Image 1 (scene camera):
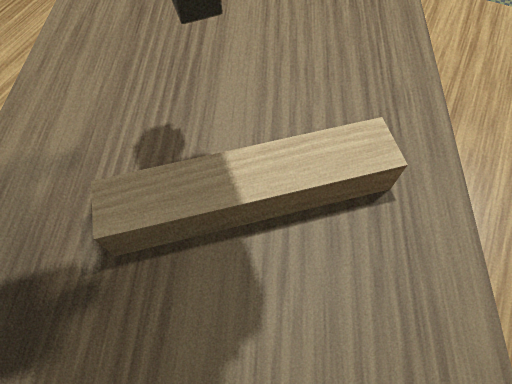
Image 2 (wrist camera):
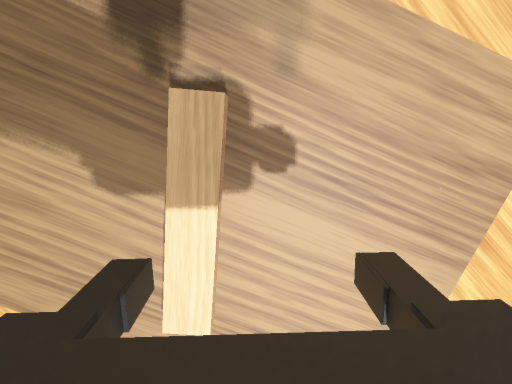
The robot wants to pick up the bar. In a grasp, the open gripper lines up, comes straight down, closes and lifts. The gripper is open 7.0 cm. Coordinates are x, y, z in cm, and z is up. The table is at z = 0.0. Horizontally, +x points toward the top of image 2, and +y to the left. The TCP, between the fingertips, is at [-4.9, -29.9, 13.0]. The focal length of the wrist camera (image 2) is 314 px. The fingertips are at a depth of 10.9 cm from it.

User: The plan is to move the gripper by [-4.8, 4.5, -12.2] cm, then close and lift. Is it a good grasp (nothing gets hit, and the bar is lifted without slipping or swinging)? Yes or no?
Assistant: Yes

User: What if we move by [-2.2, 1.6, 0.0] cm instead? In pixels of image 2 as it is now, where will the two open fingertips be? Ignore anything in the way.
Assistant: [112, 329] and [306, 323]

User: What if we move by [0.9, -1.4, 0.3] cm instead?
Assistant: [192, 250] and [401, 244]
